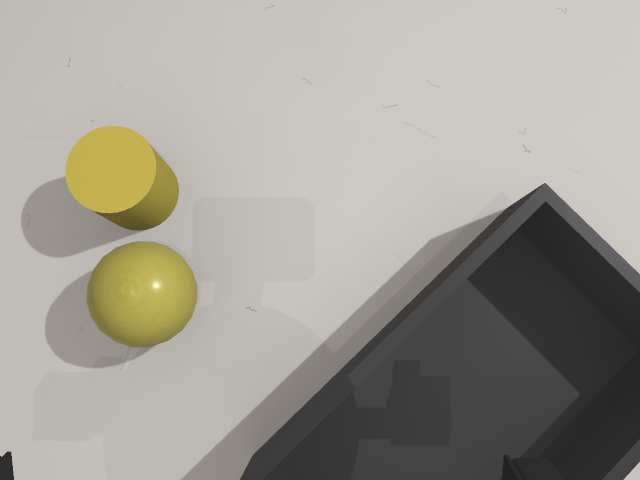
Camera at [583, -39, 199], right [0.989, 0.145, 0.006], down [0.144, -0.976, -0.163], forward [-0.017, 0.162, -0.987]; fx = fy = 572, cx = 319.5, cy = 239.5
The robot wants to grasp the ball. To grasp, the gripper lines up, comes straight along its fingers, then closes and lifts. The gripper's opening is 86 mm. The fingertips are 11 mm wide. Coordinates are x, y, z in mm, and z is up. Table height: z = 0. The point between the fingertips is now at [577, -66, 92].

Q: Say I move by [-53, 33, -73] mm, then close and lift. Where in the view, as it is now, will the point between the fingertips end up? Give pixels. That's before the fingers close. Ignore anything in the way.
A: [130, 285]

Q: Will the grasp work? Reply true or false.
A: true

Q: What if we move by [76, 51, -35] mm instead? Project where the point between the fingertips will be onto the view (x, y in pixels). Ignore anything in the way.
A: [607, 278]

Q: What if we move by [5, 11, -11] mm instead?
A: [299, 412]
